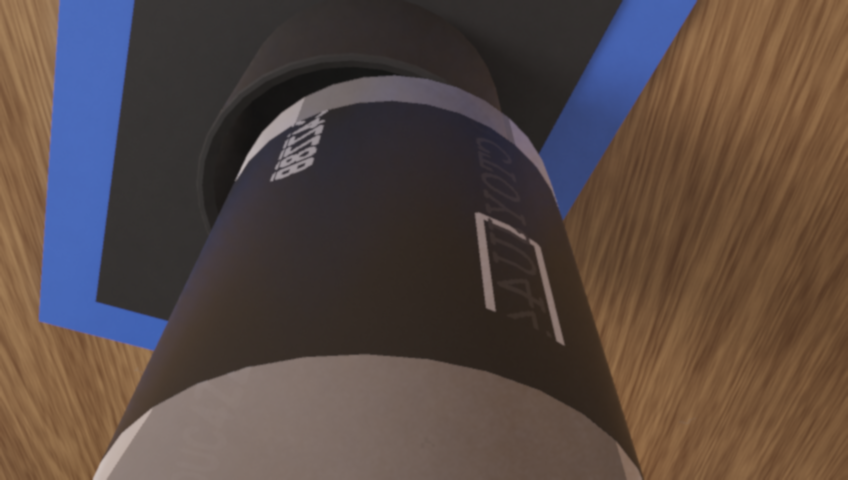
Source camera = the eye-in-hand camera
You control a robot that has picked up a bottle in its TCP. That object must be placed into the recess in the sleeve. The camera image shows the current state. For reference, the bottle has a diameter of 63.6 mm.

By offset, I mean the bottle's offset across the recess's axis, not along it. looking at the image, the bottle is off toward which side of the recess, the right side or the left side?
the right side
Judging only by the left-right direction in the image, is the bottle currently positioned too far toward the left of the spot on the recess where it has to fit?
No
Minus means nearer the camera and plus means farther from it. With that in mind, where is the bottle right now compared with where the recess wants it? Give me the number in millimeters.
-8.9 mm
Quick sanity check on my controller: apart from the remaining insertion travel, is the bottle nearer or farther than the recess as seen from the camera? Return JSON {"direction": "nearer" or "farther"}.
{"direction": "nearer"}
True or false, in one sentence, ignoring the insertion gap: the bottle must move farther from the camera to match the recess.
True, it must move farther from the camera.
